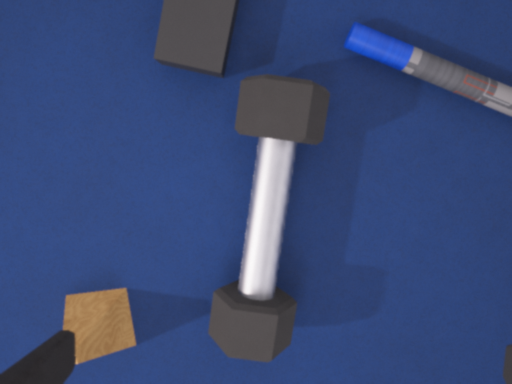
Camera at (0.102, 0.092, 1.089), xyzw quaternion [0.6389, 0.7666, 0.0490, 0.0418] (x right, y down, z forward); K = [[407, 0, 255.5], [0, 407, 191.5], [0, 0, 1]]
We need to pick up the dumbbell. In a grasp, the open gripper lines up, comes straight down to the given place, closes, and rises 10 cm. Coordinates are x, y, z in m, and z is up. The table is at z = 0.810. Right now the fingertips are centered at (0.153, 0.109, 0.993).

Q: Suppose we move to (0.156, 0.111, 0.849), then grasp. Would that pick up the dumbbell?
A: No.

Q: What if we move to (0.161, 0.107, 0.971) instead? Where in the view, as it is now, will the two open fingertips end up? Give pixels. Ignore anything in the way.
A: (95, 334) and (445, 345)
